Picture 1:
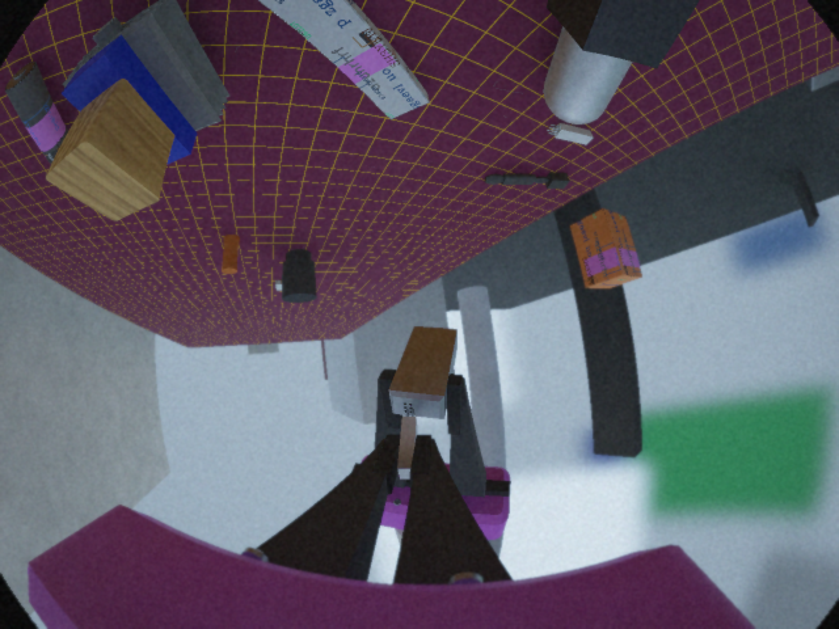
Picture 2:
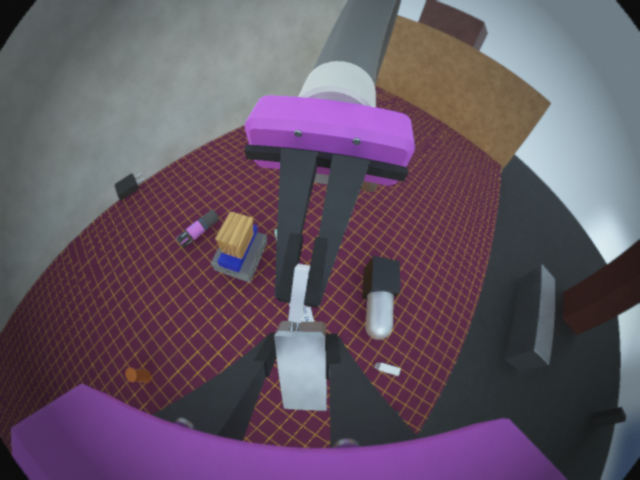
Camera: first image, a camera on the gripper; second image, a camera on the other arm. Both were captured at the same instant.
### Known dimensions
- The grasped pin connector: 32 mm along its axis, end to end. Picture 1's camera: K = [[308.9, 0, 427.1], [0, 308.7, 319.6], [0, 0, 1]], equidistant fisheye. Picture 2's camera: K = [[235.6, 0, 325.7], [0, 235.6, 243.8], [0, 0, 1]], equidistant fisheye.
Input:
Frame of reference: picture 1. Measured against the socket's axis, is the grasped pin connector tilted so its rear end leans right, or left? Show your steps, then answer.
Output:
Tip at (410, 413)
30 mm back along its center line: (406, 469)
If it were straight, that would be at (394, 468)
The difference has a component of 12.2 px right
At about 2.57 px/mm, that's 12.2 / 2.57 = 4.7 mm
Its rear end leans asin(4.7 / 30) = 9° that way, so its tip points left
Answer: Right
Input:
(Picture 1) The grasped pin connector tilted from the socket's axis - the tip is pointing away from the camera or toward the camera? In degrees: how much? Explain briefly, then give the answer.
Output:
Tip at (410, 413)
30 mm back along its center line: (406, 469)
If it were straight, that would be at (394, 468)
The difference has a component of 1.7 px toward the camera
At about 1.17 px/mm, that's 1.7 / 1.17 = 1.5 mm
Its rear end leans asin(1.5 / 30) = 3° that way, so its tip points away from the camera
Answer: 3 degrees away
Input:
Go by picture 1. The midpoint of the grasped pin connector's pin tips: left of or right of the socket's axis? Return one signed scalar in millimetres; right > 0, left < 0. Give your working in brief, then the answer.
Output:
Tip at (410, 413), socket at (408, 408)
Gap along the axis ≈ 0.5 mm
Pushed straight in, it lands at (411, 412)
Its miss has a component of 4.0 px right
Scale that way ≈ 2.22 px/mm
Offset = 4.0 / 2.22 = 1.8 mm
Answer: 1.8
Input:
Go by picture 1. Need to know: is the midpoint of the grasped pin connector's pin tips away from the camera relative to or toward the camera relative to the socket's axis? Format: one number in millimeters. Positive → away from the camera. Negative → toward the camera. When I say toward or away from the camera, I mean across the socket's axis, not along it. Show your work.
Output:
Picture 1: tip at (410, 413), socket at (408, 408)
Picture 2: tip at (294, 328), socket at (293, 326)
Let g be the gap along the axis, d the offset away from picture 1's camera, and s the offset to the right in picture 1
s ≈ 1.8 mm
In picture 1 it looks 1.9 mm out along the axis: 0.77 g + 0.64 d - 0.01 s = 1.9
In picture 2 it looks -0.9 mm out along the axis: 0.89 g - 0.4 d - 0.2 s = -0.9
Solving: g = 0.5 mm, d = 2.4 mm
Answer: 2.4
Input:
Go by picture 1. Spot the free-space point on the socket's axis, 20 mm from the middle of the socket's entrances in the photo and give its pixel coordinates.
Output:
(397, 443)
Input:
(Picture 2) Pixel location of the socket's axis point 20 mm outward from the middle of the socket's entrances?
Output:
(291, 289)
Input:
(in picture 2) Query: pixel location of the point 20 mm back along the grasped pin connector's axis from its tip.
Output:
(299, 291)
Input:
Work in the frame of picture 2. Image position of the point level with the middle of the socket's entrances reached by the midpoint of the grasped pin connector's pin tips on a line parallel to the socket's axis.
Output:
(294, 329)
